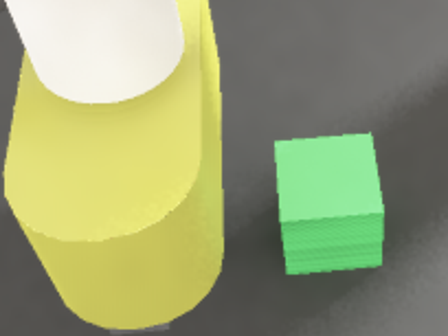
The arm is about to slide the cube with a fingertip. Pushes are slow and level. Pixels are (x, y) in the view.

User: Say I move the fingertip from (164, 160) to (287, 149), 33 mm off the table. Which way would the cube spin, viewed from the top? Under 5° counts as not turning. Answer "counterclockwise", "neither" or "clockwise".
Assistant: clockwise
